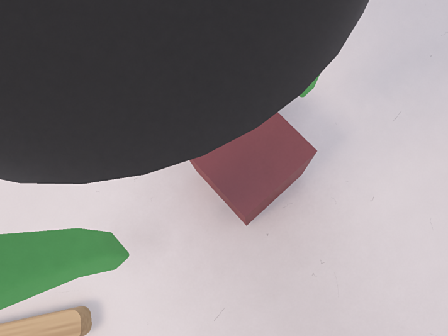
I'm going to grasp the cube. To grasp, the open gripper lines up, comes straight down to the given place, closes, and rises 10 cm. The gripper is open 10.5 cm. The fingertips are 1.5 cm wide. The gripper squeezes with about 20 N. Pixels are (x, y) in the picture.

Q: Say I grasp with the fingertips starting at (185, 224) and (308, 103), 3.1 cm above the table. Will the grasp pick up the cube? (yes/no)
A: yes
